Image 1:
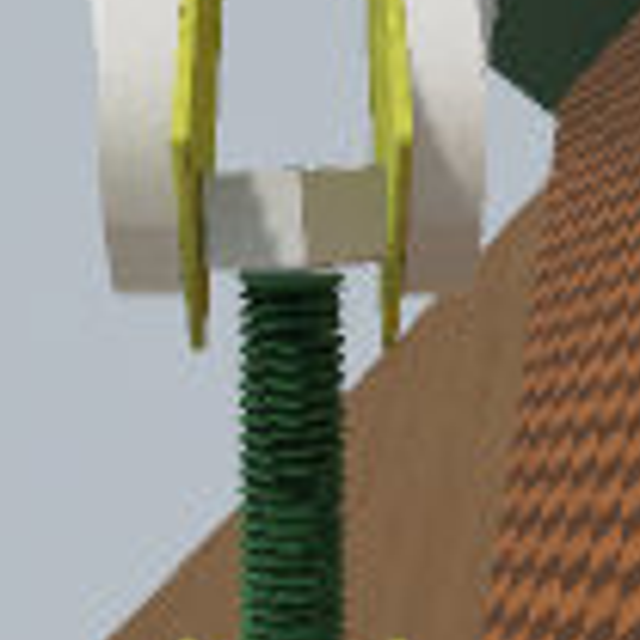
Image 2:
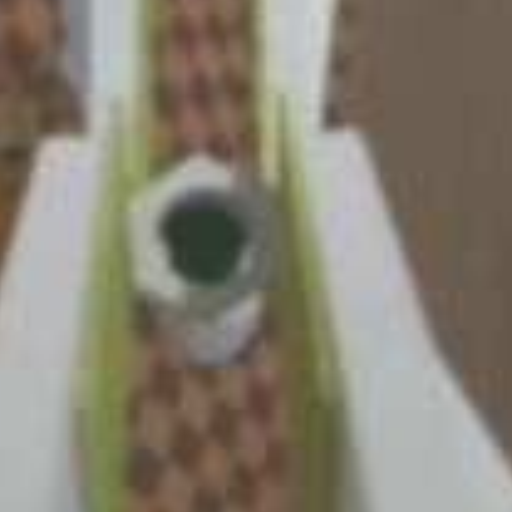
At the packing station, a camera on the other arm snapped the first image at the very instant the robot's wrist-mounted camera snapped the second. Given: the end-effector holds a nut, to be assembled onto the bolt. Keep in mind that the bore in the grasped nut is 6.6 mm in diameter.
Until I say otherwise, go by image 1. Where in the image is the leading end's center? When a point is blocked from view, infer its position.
(295, 263)
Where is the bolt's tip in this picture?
(291, 273)
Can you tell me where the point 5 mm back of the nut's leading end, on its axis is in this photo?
(290, 171)
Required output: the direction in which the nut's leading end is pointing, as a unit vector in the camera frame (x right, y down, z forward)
[0.06, 0.99, 0.09]
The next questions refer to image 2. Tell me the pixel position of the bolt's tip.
(204, 229)
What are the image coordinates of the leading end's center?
(201, 249)
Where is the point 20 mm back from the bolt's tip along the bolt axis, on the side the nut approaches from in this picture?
(203, 164)
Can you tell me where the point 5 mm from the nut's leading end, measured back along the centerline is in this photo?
(205, 236)
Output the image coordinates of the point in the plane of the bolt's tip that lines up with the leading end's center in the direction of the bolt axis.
(201, 250)
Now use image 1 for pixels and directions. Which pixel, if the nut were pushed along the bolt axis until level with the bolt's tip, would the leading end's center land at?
(295, 271)
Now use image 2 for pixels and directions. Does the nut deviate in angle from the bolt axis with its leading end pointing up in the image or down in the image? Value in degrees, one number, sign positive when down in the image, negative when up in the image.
1
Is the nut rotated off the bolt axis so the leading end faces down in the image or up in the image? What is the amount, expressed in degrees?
1° down
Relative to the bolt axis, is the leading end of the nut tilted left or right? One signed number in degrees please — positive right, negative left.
-3
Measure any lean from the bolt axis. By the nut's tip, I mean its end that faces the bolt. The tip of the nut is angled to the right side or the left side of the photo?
It is angled to the left side.
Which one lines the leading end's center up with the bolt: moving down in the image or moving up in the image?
up
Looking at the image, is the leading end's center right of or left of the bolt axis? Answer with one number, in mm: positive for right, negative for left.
-0.2
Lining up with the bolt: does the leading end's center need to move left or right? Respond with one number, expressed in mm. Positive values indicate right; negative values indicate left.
0.2
